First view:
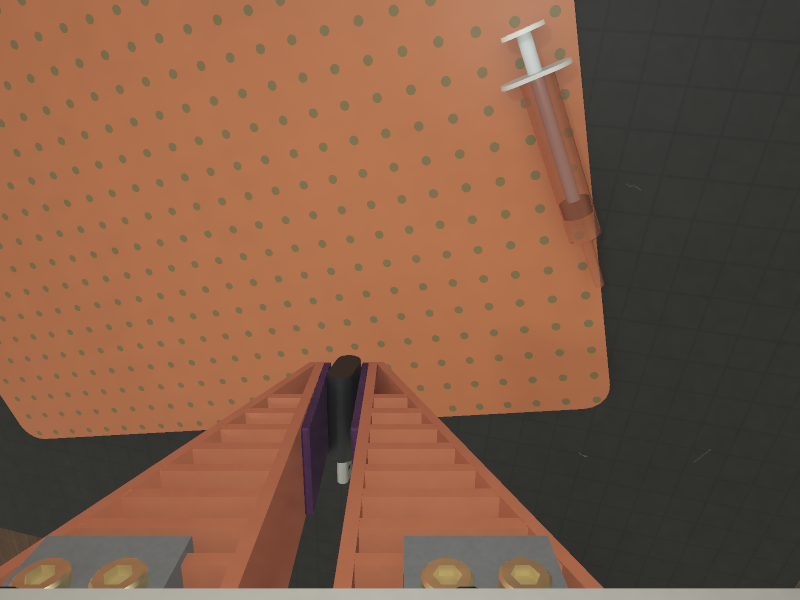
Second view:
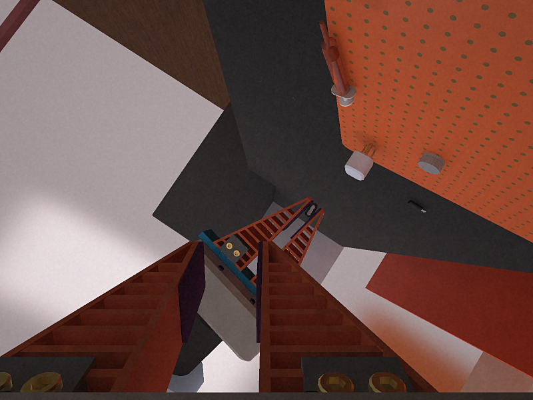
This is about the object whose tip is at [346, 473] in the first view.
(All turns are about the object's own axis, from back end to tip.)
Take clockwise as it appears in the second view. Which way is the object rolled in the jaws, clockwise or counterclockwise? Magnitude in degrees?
counterclockwise, 12.0°
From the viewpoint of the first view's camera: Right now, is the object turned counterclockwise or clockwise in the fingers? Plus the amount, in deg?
clockwise, 12.0°
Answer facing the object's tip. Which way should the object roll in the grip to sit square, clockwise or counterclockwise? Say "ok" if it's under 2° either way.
clockwise
